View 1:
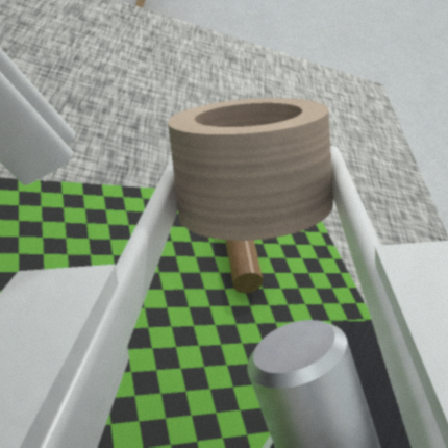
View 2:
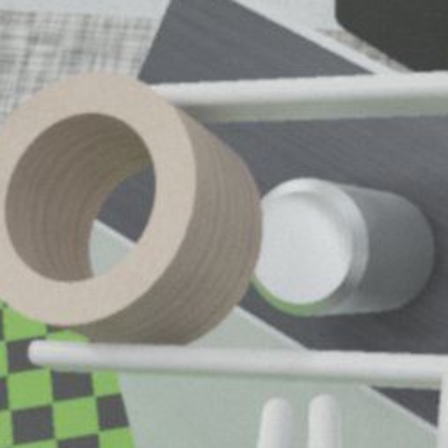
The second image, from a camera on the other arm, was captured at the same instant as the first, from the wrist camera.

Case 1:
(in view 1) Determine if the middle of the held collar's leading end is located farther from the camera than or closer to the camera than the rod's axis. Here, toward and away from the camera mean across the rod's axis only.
Farther
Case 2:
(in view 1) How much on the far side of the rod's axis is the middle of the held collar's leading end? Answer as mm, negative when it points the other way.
9.7
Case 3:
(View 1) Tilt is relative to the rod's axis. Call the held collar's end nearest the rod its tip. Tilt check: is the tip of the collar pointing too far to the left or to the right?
left
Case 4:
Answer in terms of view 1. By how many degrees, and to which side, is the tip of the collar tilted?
13° to the left
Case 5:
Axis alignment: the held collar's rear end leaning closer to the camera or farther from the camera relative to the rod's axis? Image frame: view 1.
Closer
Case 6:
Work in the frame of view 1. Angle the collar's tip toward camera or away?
toward
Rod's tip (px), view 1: (293, 345)
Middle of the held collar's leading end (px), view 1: (256, 208)
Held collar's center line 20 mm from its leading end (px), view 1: (249, 120)
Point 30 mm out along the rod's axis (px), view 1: (251, 219)
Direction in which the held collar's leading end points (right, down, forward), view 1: [0.07, 0.97, 0.25]
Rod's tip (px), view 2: (300, 247)
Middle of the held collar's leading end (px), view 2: (157, 239)
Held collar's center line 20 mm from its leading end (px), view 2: (84, 199)
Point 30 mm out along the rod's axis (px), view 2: (212, 242)
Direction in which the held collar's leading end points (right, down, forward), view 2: [0.35, 0.17, 0.92]
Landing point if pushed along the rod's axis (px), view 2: (246, 244)
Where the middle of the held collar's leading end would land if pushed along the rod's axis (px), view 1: (293, 320)
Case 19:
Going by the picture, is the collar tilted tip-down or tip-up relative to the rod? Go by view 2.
tip-down
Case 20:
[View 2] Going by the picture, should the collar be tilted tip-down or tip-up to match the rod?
tip-up
